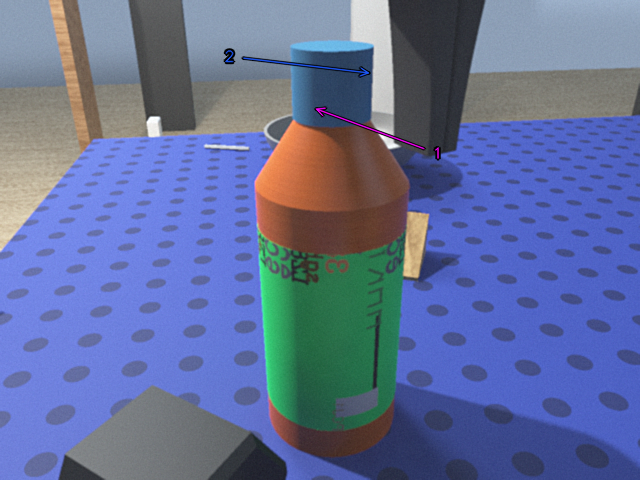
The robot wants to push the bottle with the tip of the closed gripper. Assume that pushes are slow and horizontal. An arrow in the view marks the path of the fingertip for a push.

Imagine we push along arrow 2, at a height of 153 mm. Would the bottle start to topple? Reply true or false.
true
